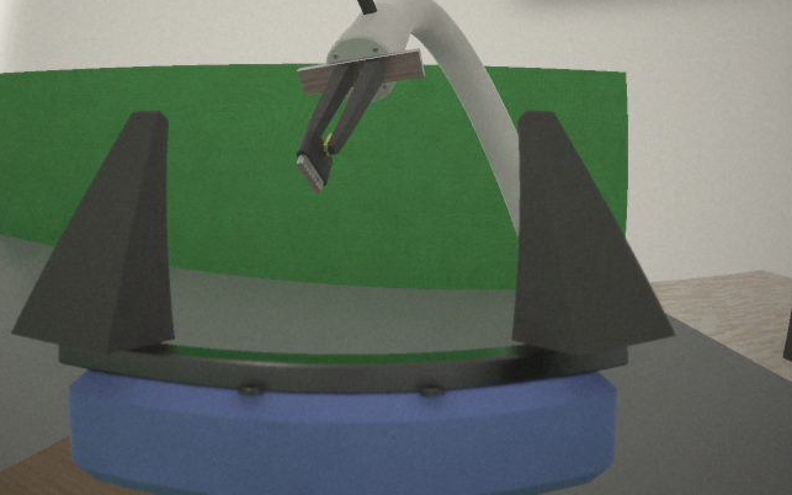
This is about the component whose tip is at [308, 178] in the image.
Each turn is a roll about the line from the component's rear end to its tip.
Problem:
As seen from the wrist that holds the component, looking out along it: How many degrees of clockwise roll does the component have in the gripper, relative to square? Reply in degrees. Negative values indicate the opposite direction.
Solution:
13.8
